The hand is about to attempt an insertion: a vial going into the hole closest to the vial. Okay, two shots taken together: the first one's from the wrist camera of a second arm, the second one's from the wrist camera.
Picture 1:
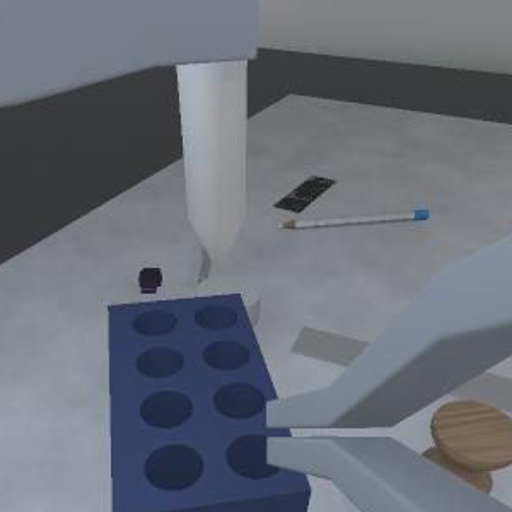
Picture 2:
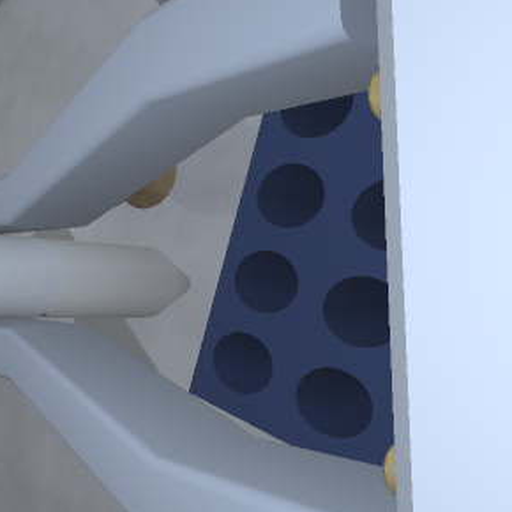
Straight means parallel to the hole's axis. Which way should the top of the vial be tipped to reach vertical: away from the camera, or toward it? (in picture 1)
away
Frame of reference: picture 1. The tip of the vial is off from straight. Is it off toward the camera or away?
away
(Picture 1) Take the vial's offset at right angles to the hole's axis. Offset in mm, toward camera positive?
1.1 mm
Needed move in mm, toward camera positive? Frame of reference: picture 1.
-1.1 mm
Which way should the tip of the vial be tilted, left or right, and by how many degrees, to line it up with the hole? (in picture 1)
Left, 2 degrees
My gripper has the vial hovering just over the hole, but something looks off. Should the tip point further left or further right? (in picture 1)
Further left.
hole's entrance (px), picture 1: (226, 354)
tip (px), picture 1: (218, 260)
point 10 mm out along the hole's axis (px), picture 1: (226, 336)
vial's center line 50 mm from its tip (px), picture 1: (213, 107)
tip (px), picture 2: (183, 283)
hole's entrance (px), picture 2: (264, 281)
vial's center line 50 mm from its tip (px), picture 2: (58, 278)
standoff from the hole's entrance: 0.0450 m
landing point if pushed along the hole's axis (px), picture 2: (275, 283)
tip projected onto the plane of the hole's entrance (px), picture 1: (218, 356)
